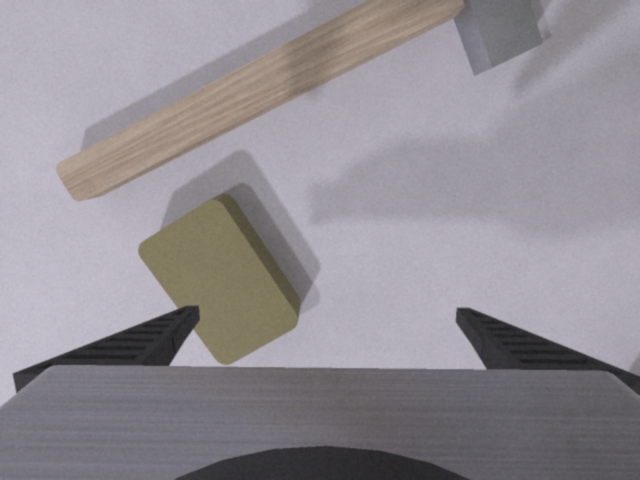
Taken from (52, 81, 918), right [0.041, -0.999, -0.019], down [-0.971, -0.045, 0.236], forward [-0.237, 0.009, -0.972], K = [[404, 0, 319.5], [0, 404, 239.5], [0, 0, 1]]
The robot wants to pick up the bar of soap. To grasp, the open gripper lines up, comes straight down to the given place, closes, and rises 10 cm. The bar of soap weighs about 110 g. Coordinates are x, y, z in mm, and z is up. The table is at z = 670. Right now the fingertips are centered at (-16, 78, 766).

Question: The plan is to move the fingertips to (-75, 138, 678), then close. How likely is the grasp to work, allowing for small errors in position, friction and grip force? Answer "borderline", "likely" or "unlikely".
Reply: unlikely

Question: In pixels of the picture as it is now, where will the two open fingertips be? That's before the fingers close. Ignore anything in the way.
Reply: (152, 336) and (311, 337)

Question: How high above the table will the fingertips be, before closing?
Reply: 8 mm

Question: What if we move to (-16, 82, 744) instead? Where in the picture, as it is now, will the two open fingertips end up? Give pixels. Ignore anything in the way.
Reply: (207, 292) and (433, 294)

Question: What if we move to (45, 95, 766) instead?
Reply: (149, 158) and (429, 158)

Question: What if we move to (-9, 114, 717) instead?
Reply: (160, 257) and (359, 259)

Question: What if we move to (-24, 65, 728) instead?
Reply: (250, 297) and (457, 298)

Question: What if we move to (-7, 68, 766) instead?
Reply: (224, 292) and (484, 294)

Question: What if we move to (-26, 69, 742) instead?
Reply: (236, 312) and (458, 314)

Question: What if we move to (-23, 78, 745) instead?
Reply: (213, 307) and (440, 309)

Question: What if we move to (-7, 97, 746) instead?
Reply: (172, 274) and (403, 275)
